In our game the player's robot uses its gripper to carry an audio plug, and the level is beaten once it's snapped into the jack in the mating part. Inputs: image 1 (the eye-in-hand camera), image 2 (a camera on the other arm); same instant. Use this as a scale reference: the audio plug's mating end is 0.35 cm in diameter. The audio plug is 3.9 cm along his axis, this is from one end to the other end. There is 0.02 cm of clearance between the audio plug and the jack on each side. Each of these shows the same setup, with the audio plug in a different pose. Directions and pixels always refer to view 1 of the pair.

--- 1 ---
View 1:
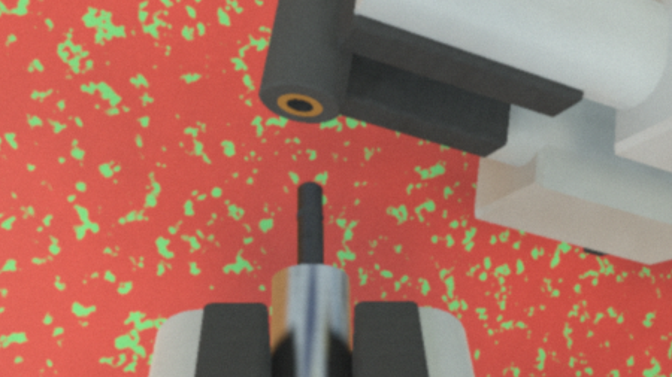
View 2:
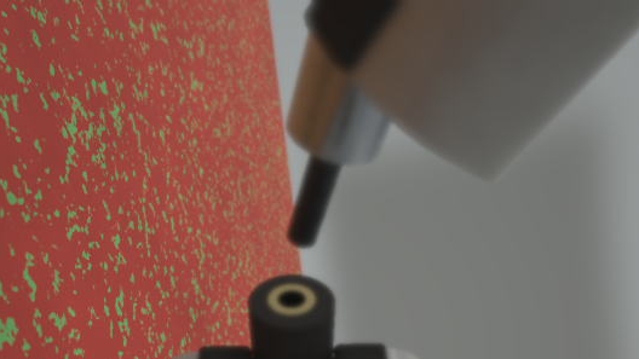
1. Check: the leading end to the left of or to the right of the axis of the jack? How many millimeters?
Right, 3 mm
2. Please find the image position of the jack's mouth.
(300, 105)
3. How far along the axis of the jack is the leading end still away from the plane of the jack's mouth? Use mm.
11 mm

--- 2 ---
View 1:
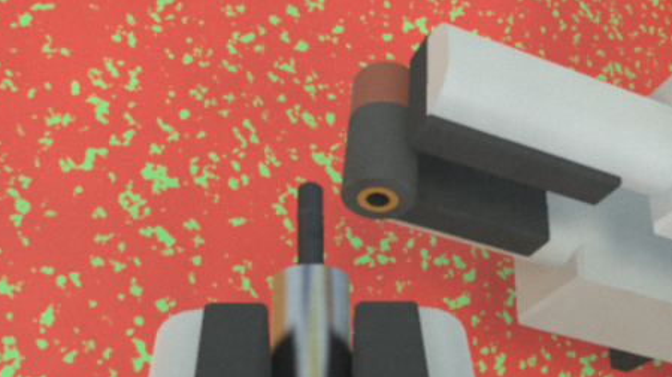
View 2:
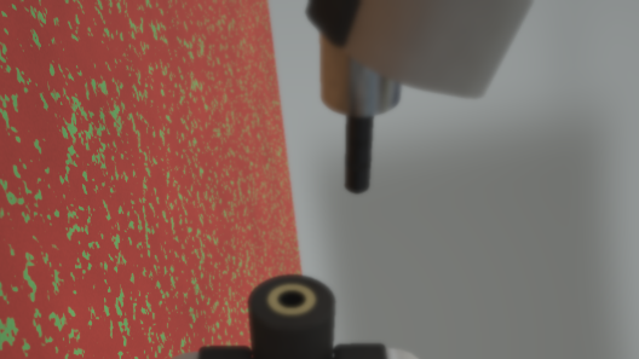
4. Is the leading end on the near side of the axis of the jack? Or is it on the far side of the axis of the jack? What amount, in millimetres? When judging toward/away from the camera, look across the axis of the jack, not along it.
Near side, 13 mm
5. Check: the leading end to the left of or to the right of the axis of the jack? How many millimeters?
Left, 10 mm
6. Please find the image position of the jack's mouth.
(377, 199)
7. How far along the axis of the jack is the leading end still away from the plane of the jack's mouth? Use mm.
9 mm

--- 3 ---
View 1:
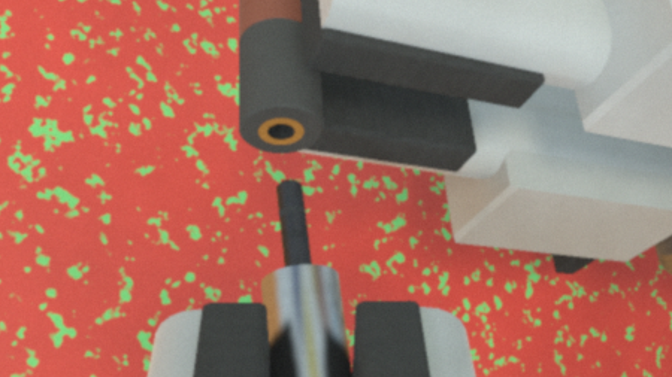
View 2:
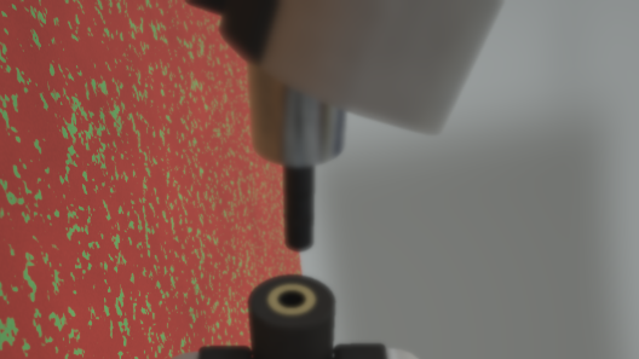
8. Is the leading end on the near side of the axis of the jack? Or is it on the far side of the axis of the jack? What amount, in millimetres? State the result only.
Near side, 1 mm
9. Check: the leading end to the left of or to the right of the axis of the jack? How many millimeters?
Right, 1 mm
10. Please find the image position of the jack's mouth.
(281, 131)
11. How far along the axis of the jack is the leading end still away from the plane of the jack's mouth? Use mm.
9 mm

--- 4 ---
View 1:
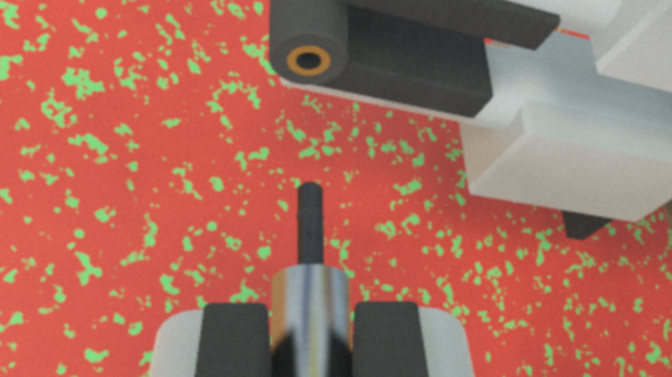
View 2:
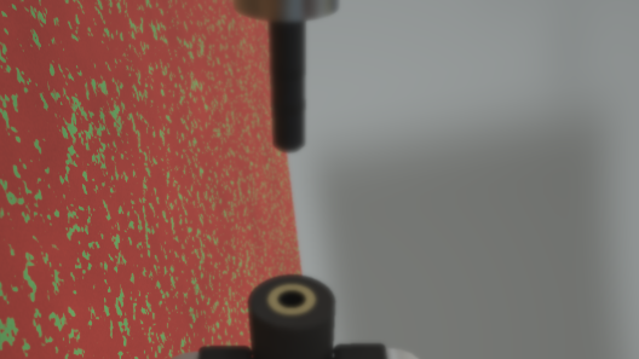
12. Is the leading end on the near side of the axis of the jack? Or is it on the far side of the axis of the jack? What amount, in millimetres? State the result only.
0 mm
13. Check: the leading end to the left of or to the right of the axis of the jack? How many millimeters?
0 mm
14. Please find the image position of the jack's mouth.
(308, 60)
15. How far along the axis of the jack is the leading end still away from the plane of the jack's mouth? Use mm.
21 mm
